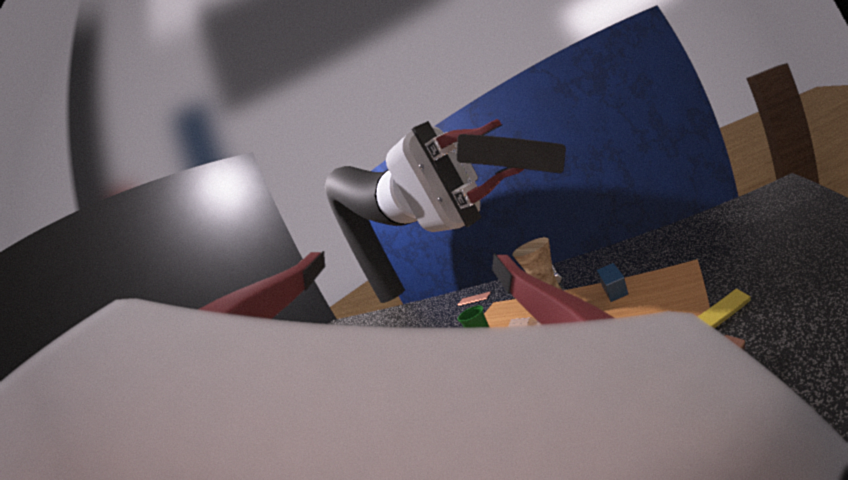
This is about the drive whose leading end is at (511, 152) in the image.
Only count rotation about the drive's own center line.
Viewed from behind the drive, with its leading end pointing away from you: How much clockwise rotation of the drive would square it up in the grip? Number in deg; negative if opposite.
32

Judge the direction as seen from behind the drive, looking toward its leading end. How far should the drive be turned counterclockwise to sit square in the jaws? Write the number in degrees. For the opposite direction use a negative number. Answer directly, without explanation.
-32

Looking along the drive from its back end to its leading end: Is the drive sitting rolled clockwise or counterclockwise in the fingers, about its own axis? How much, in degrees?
Counterclockwise, 32°
